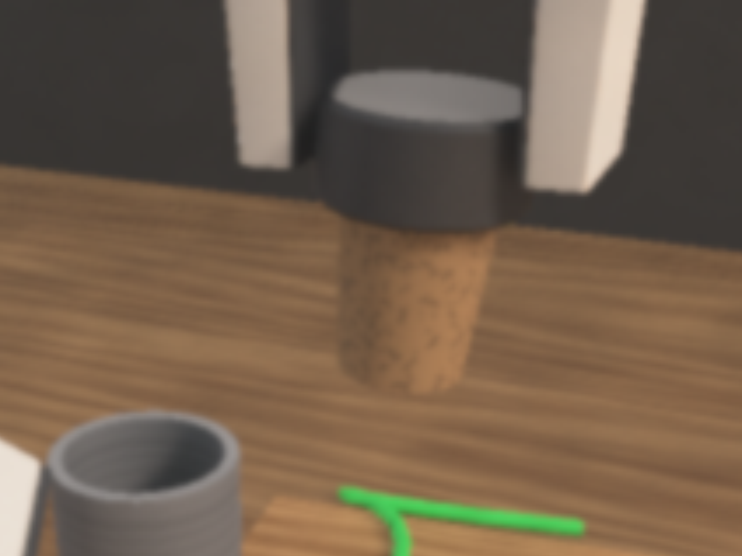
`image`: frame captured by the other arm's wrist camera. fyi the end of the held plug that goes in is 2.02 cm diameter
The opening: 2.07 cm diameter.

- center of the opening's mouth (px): (143, 453)
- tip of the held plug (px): (399, 366)
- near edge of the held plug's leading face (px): (405, 393)
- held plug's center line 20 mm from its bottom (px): (416, 227)
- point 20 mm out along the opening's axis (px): (133, 303)
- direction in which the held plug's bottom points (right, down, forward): [-0.03, 0.86, 0.51]
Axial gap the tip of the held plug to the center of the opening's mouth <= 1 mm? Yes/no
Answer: yes
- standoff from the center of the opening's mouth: 0.8 mm
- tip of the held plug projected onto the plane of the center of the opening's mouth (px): (399, 371)
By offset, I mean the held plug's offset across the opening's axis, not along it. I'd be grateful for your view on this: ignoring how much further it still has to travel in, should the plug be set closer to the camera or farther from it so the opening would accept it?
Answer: closer
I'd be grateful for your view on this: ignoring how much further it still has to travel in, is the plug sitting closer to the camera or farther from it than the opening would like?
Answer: farther
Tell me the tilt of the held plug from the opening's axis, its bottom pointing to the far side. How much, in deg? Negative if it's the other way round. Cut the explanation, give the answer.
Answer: 0
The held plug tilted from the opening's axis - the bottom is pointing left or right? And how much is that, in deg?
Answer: 4° left
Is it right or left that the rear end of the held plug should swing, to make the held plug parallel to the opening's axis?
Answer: left
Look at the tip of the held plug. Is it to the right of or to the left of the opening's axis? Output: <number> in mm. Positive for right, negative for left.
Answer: 33.9
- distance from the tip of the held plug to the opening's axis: 41.2 mm
